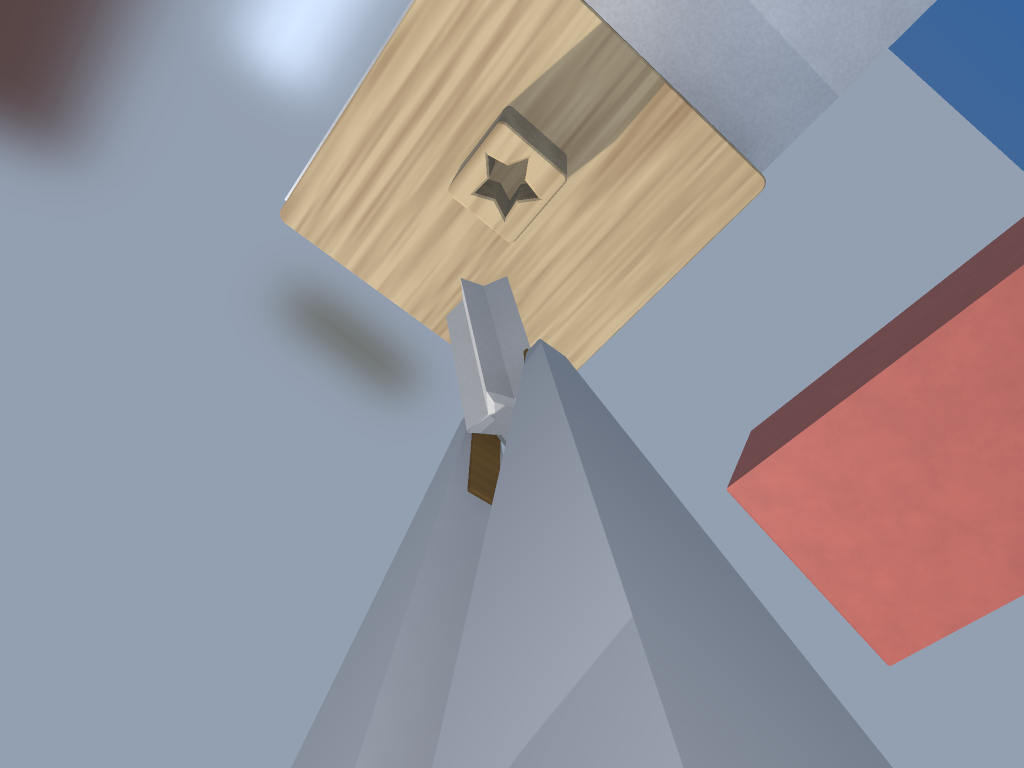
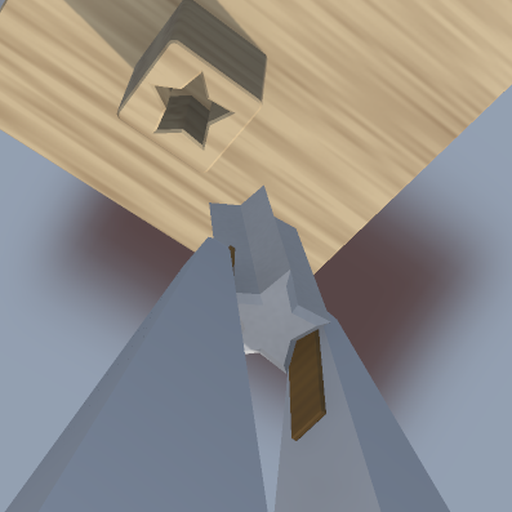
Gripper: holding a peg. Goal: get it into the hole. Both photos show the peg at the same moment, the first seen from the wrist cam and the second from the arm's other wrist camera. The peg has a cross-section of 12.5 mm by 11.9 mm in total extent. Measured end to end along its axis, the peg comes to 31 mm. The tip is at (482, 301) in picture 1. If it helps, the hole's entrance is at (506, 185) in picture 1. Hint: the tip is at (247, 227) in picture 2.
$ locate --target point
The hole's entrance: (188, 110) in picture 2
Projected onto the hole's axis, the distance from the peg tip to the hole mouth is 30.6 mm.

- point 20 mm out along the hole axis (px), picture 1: (498, 215)
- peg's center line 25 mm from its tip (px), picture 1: (506, 396)
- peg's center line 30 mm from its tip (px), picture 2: (270, 324)
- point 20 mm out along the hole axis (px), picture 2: (172, 174)
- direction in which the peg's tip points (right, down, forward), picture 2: [-0.09, -0.40, 0.91]
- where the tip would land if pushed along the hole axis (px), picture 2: (260, 121)
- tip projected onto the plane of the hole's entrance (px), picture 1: (497, 241)
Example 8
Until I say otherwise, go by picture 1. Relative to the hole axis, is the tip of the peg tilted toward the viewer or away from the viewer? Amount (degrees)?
toward, 5°
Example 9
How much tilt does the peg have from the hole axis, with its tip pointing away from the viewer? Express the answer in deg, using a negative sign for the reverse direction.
-5
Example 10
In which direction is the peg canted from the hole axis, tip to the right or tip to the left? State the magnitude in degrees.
left, 16°
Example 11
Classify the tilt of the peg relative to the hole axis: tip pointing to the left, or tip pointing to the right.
left
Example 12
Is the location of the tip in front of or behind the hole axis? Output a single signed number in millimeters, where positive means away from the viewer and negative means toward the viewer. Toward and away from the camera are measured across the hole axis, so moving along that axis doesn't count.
12
